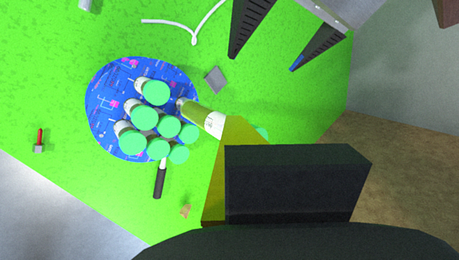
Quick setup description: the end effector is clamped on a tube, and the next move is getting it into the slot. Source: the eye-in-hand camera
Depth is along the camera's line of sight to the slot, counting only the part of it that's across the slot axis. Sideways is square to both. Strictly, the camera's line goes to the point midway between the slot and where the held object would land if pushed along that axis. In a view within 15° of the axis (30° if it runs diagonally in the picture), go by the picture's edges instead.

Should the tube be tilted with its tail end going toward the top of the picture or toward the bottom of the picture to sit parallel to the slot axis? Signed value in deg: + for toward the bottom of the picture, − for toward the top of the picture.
0
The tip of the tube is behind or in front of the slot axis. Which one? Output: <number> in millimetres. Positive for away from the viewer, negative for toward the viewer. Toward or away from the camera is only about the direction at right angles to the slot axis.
0.0
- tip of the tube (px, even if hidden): (188, 108)
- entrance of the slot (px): (163, 94)
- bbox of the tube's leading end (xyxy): [180, 99, 196, 116]
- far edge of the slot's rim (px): (170, 98)
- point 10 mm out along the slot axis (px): (166, 96)
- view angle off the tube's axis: 31 degrees
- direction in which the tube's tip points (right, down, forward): [-0.61, -0.34, 0.71]
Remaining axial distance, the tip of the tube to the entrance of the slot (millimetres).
Unclear from this far: about 59 to 89 mm. A closer look would settle it.
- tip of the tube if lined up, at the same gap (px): (188, 108)
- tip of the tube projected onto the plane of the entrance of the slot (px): (163, 94)
